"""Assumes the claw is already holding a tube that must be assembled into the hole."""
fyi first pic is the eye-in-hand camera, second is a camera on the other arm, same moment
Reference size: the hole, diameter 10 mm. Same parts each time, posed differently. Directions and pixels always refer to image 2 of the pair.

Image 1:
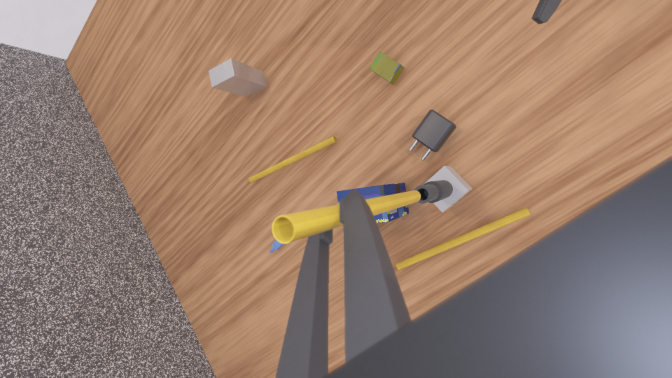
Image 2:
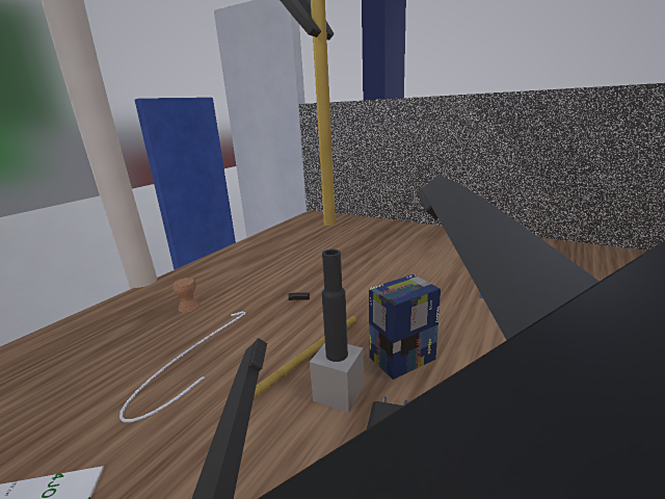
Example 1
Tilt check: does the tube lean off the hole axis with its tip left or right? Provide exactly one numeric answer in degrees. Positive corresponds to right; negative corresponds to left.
0.0

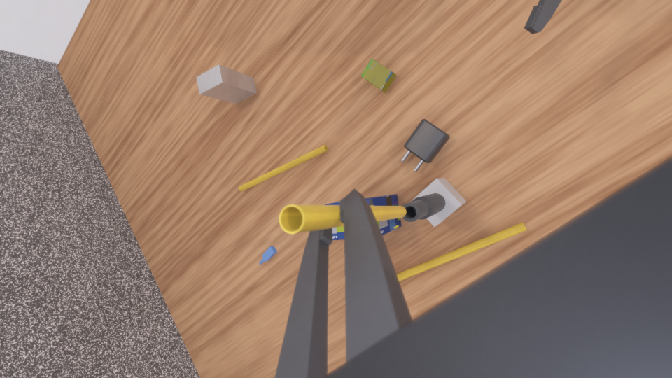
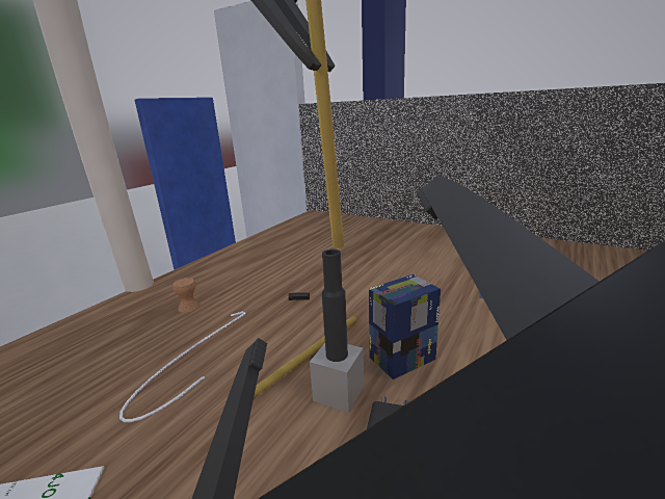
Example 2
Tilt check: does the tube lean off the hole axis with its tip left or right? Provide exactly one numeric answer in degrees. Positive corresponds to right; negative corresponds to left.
+2.9
